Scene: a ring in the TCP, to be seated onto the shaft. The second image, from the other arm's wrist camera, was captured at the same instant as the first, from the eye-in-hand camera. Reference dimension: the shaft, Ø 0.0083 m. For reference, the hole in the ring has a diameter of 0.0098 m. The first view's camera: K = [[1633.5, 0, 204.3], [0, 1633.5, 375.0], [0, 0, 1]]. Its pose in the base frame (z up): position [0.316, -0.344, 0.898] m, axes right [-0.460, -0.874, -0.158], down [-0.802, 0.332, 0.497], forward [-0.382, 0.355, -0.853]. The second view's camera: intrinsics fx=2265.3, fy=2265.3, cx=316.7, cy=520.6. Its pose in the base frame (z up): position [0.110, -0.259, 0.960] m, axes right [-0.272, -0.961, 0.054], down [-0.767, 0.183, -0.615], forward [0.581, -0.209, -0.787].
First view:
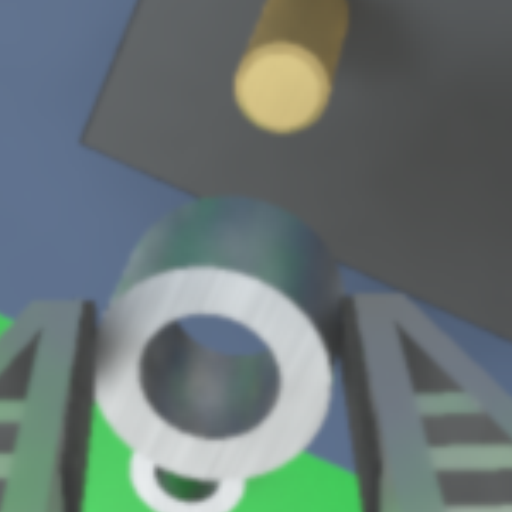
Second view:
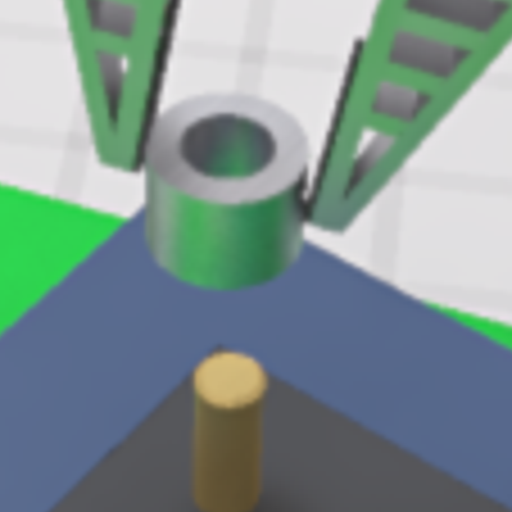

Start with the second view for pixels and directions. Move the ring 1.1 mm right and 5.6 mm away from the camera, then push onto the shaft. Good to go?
Yes. It's already straight, so go ahead.

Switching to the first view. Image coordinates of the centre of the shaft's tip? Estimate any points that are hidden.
(280, 91)

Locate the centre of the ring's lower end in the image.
(235, 297)

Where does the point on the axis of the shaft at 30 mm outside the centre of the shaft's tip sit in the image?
(231, 237)

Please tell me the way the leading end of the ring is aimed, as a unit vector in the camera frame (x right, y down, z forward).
[0.16, -0.48, 0.86]

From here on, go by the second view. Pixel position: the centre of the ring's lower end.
(224, 235)

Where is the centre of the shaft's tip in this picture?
(230, 375)

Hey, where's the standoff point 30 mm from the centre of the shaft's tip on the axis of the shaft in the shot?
(236, 186)

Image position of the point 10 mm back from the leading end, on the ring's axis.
(227, 163)

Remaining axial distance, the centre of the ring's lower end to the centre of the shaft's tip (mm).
28.3 mm

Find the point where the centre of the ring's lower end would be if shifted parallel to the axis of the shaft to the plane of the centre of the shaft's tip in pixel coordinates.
(219, 411)

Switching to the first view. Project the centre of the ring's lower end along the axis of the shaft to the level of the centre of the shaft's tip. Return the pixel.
(280, 152)
